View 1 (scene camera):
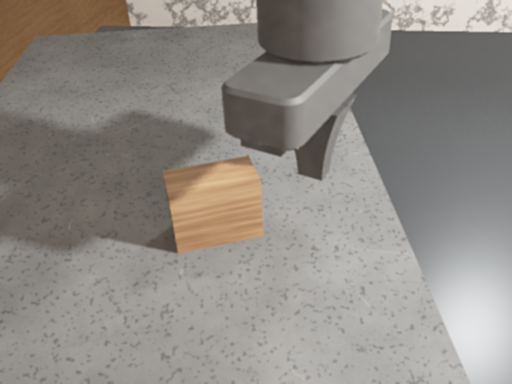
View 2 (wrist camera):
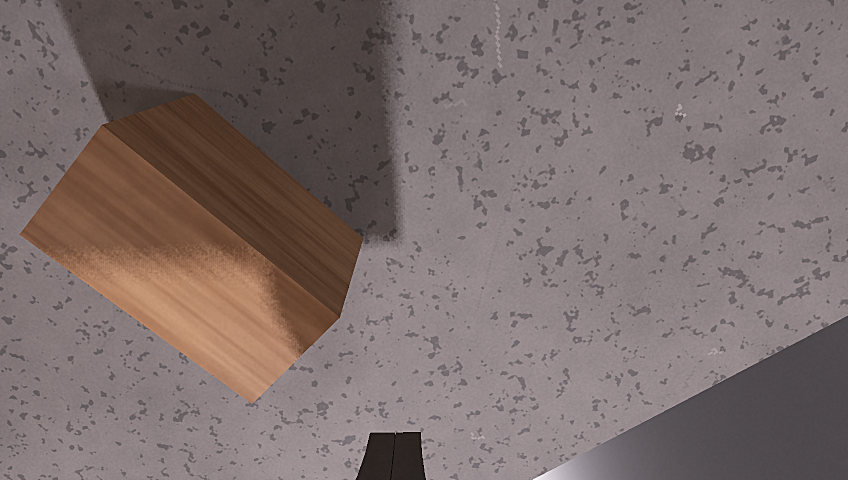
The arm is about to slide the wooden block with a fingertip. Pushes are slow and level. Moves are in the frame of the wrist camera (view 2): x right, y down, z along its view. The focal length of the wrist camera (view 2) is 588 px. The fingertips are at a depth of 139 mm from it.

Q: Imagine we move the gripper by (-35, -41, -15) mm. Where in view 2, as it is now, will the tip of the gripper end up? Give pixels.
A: (229, 290)

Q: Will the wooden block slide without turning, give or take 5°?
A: Yes
